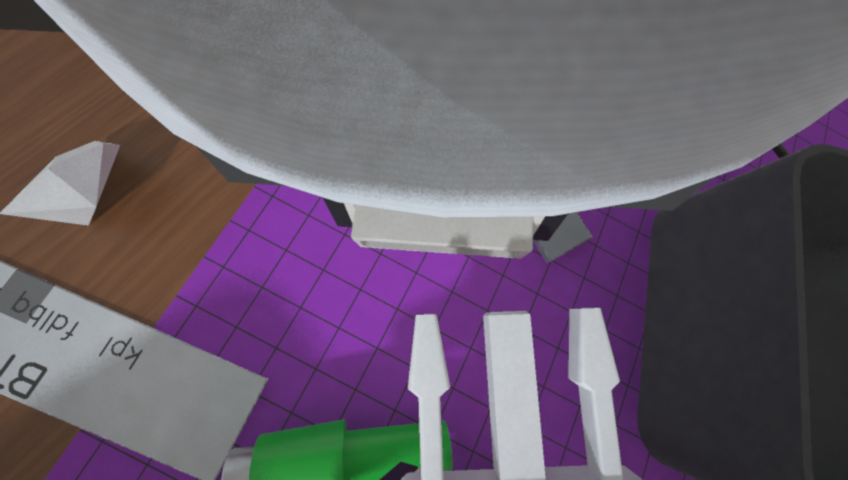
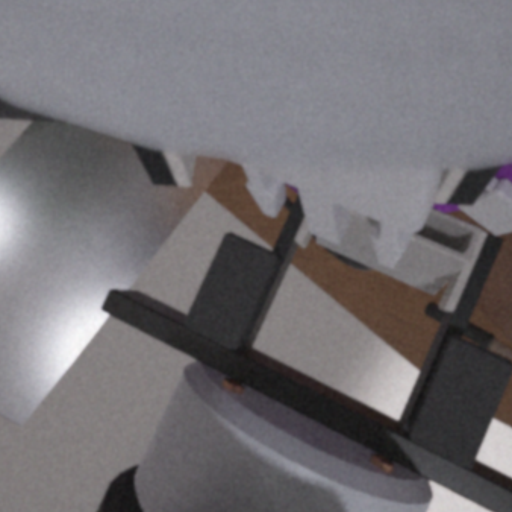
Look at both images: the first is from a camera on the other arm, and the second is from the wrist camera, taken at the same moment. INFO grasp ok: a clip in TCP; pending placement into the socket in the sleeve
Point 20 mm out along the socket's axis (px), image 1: [433, 349]

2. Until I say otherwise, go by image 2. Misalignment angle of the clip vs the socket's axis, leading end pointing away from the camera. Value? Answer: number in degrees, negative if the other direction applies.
-1.3
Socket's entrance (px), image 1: [440, 249]

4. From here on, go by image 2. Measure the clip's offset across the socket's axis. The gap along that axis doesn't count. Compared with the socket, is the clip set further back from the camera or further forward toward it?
Further forward

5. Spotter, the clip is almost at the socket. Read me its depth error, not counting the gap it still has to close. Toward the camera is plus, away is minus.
+12 mm

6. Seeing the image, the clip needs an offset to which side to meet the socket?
The right

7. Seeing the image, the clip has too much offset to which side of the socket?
The left
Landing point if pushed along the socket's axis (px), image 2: [328, 245]
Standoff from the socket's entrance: 12 mm
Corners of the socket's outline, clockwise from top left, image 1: [358, 240], [524, 252], [517, 257], [364, 246]
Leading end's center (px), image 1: [505, 311]

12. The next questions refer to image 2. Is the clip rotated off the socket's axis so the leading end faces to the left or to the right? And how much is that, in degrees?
Right, 6.5°

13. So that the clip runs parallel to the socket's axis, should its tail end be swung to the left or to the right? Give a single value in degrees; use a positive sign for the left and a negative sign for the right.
-6.5
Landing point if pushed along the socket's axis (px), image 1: [507, 239]
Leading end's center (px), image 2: [330, 228]
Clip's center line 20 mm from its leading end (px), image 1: [516, 446]

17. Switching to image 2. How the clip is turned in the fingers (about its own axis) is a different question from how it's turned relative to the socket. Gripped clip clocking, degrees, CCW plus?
-23.0°
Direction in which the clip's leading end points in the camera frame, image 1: [-0.04, -0.98, 0.20]
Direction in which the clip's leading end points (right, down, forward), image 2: [0.16, 0.37, 0.91]
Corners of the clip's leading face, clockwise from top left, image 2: [273, 191], [403, 246], [392, 269], [261, 212]
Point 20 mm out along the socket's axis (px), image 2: [415, 176]
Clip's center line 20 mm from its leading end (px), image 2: [322, 184]
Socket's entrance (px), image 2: [399, 213]

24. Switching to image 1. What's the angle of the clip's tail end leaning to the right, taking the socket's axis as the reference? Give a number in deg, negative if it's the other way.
6.6

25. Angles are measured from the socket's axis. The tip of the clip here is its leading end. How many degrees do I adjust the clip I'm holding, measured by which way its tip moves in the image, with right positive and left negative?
6.6°
